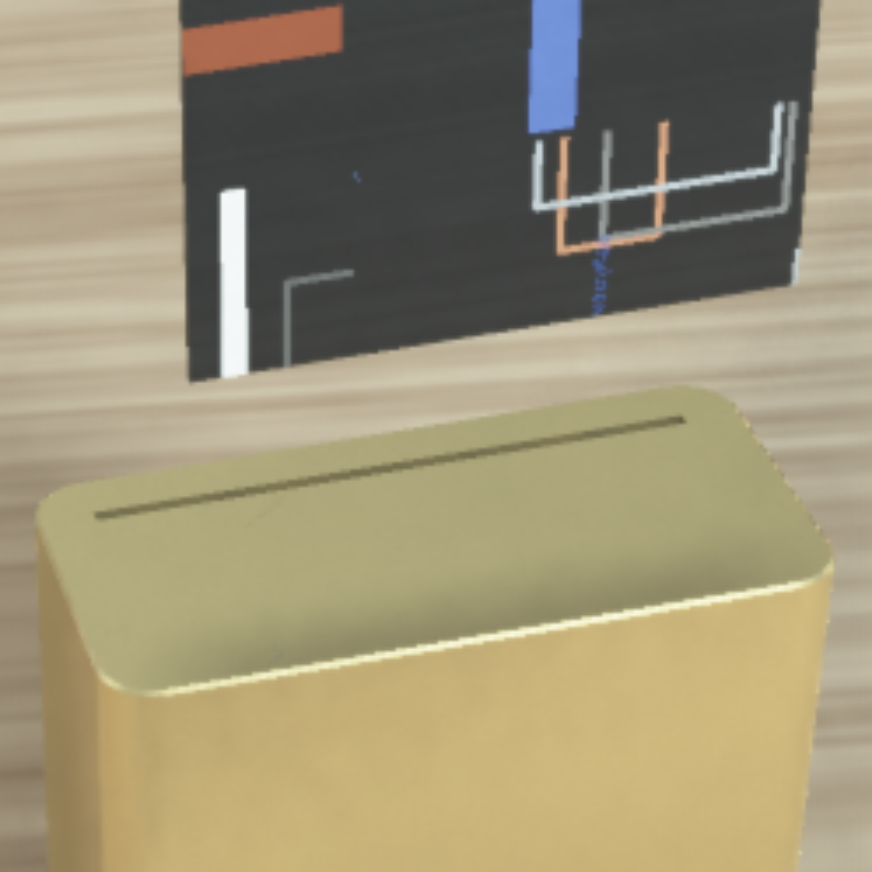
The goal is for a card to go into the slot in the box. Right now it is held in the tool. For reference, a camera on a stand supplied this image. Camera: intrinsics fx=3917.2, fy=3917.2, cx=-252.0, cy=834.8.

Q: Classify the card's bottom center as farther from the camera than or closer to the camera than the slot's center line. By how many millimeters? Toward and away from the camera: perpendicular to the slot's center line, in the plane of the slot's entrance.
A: closer, 2.3 mm
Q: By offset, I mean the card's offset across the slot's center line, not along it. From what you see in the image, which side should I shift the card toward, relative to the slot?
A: The left
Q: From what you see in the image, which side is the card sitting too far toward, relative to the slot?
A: The right
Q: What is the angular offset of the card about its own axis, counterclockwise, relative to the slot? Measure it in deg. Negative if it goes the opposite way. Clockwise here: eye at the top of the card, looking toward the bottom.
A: 0
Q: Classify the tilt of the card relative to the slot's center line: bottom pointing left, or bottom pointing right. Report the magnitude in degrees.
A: right, 1 deg
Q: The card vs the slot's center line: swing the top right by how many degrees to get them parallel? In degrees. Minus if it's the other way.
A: 1
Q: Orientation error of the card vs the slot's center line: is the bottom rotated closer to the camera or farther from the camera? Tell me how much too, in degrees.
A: closer, 3 deg
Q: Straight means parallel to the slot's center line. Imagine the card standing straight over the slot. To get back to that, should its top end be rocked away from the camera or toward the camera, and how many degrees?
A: Toward the camera, 3 degrees.
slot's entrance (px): (391, 467)
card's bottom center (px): (493, 332)
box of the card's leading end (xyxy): [202, 283, 781, 382]
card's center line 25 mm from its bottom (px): (502, 67)
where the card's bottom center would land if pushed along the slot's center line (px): (486, 485)
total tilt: 3 deg
